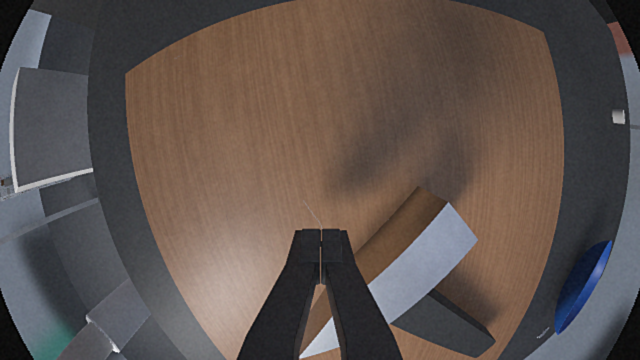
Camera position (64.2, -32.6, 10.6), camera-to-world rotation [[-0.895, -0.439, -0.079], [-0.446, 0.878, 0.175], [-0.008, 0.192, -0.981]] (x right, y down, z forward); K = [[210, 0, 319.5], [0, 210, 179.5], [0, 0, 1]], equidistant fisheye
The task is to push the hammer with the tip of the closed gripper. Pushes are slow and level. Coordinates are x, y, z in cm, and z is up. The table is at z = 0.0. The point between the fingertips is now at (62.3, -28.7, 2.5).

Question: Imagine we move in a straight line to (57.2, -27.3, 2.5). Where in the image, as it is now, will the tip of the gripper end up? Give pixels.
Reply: (395, 295)

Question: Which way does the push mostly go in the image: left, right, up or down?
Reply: right

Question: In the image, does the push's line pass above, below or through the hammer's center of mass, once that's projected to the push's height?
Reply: Through it

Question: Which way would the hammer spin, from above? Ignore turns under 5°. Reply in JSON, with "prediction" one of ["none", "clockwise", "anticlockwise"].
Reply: {"prediction": "none"}
